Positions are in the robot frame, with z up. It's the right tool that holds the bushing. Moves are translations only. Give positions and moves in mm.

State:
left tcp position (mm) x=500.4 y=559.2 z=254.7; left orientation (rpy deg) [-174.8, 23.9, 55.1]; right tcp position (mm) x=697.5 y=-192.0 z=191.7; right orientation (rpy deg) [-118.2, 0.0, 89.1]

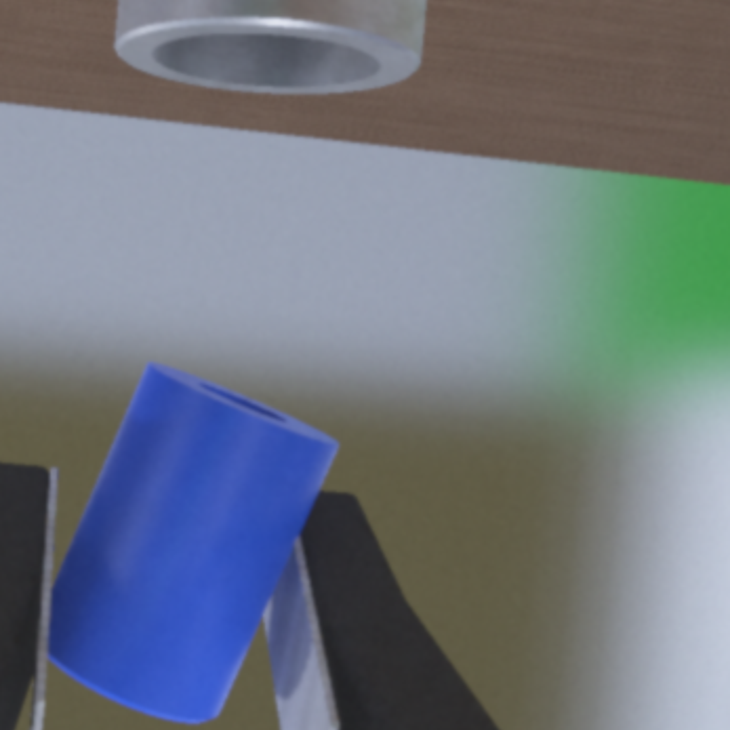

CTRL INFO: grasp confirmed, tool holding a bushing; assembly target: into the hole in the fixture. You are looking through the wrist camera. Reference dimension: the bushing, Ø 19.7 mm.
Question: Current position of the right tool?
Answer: x=697.5 y=-192.0 z=191.7
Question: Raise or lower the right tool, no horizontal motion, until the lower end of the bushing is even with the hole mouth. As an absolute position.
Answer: x=697.5 y=-192.0 z=159.4
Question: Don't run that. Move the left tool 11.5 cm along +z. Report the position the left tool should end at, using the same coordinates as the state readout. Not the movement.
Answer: x=500.4 y=559.2 z=369.7
